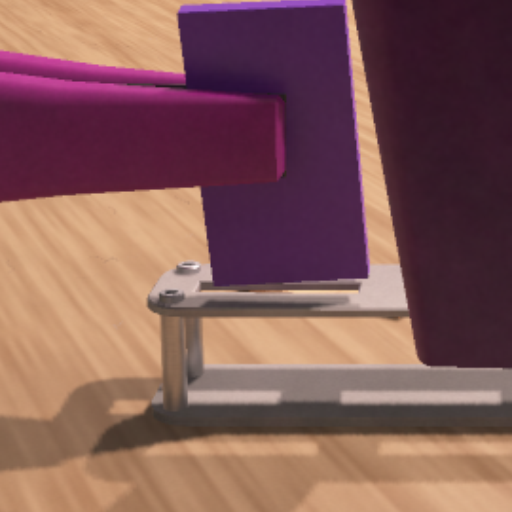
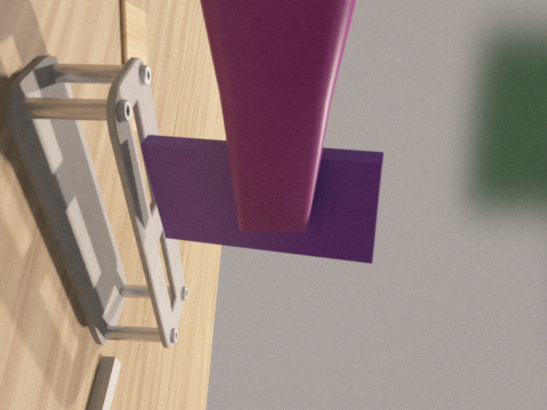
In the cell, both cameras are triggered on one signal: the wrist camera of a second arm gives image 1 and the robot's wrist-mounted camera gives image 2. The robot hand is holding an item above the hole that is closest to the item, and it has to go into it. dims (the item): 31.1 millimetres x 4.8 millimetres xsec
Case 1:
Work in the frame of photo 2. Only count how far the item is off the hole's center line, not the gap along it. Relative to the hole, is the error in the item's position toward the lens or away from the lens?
Toward the lens

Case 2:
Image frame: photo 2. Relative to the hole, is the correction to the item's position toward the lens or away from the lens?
Away from the lens

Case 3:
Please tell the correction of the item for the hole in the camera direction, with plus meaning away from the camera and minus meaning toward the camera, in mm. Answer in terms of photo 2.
+3.4 mm

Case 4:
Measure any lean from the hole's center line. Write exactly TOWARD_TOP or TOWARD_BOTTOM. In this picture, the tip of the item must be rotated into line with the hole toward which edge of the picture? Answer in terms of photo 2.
TOWARD_BOTTOM

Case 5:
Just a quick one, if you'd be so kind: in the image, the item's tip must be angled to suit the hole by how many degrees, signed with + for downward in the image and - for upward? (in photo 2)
+3°

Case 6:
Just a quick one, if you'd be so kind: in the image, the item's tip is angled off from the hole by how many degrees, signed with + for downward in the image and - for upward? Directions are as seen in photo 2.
-3°

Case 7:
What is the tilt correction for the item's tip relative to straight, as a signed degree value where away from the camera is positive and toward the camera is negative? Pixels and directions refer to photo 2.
-10°

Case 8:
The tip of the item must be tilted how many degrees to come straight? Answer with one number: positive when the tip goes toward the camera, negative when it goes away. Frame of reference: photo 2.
+10°

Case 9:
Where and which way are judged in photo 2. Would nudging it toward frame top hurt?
No

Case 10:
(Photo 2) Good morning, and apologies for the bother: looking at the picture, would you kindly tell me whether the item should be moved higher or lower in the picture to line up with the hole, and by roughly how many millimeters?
Higher, by 7.4 mm
